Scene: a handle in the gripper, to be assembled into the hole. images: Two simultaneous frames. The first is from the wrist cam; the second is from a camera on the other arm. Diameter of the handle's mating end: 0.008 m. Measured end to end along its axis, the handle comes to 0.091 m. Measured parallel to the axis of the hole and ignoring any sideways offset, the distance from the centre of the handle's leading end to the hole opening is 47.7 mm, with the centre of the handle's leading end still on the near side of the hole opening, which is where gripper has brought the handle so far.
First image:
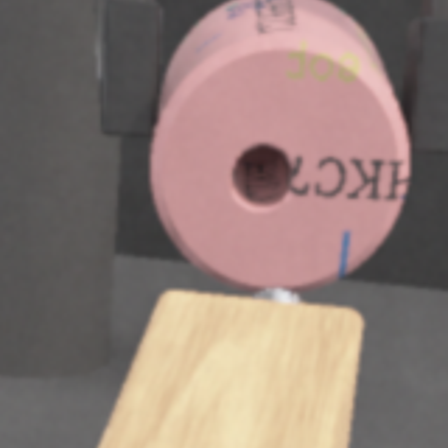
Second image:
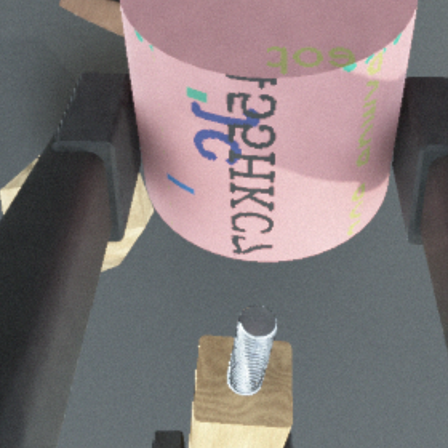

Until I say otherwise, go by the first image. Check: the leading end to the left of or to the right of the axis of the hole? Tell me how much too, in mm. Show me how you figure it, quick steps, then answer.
Leading end at x=275, y=319, hole at x=262, y=177
Gap along the axis ≈ 47.7 mm
Pushed straight in, it lands at x=268, y=200
Its miss has a component of 4.5 px to the right
Scale that way ≈ 6.96 px/mm
Offset = 4.5 / 6.96 = 0.6 mm
Answer: 0.6 mm right
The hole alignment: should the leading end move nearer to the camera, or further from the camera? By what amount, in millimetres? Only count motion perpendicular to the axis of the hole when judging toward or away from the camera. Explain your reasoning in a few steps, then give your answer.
The first image: leading end at x=275, y=319, hole at x=262, y=177
The second image: leading end at x=258, y=321, hole at x=251, y=167
Let g be the gap along the axis, d the offset away from the first image's camera, and s the offset to the right in the first image
s ≈ 0.6 mm
In the first image it looks 16.0 mm out along the axis: 0.27 g + 0.96 d - 0.01 s = 16.0
In the second image it looks 30.4 mm out along the axis: 0.69 g - 0.72 d + 0.12 s = 30.4
Solving: g = 47.4 mm, d = 3.3 mm
Answer: 3.3 mm nearer
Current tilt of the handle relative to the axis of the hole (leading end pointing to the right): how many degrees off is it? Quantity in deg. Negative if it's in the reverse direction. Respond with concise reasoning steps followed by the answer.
Leading end at x=275, y=319
30 mm back along its center line: x=244, y=422
If it were straight, that would be at x=282, y=427
The difference has a component of 37.5 px to the left
At about 9.94 px/mm, that's 37.5 / 9.94 = 3.8 mm
Its tail end leans asin(3.8 / 30) = 7° that way, so its leading end points to the right
Answer: 7
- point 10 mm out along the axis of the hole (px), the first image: x=263, y=198
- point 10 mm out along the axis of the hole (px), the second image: x=251, y=209
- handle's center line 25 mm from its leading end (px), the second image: x=243, y=384
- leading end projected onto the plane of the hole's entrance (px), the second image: x=258, y=152
